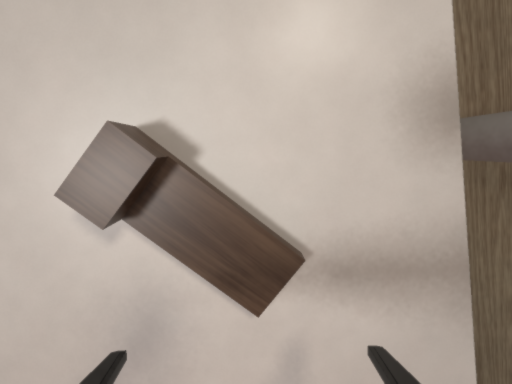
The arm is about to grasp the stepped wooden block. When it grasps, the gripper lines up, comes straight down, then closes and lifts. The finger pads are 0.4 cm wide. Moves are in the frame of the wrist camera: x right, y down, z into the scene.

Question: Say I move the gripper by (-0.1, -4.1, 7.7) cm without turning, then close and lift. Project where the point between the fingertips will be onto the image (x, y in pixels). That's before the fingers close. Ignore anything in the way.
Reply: (250, 231)

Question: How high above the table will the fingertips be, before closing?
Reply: 0.6 cm

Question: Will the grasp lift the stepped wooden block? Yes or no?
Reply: No

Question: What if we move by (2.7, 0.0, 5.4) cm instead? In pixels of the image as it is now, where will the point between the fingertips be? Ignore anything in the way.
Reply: (295, 305)

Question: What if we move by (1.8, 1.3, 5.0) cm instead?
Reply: (280, 330)

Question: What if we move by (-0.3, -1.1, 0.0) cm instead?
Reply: (241, 327)

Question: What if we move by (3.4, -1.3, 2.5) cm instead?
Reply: (316, 301)

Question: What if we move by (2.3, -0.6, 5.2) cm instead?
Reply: (289, 297)

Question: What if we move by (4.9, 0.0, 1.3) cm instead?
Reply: (354, 337)
